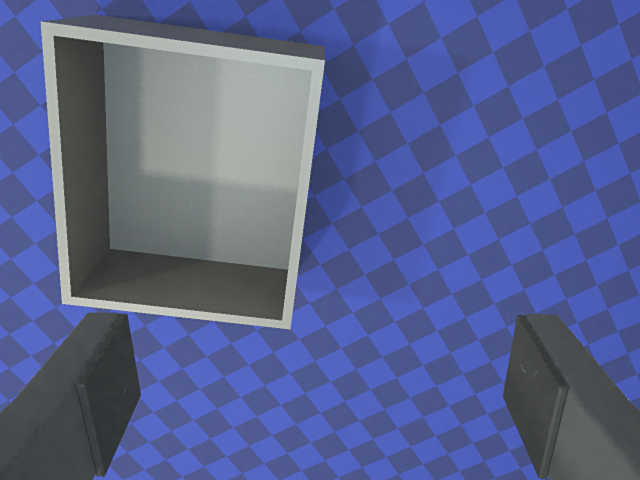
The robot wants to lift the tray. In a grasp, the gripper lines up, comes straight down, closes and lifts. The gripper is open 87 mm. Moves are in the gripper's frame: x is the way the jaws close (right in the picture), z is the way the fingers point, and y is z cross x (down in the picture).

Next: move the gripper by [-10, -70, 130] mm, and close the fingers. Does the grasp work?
No
